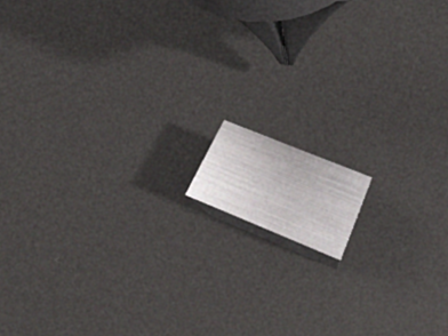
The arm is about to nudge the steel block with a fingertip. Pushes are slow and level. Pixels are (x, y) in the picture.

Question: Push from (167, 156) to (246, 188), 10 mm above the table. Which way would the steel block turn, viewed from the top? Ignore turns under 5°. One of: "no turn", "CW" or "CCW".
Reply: no turn
